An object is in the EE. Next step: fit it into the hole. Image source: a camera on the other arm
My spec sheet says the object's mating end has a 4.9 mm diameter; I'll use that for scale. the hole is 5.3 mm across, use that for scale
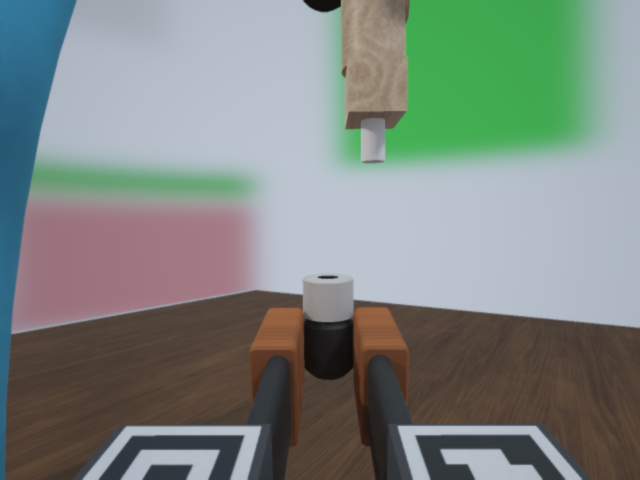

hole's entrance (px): (327, 277)
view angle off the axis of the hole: 80°
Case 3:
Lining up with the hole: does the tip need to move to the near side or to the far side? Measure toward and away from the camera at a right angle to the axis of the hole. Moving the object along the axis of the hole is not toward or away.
far side
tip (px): (373, 161)
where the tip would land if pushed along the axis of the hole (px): (373, 286)
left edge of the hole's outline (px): (317, 277)
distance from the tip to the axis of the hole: 15 mm
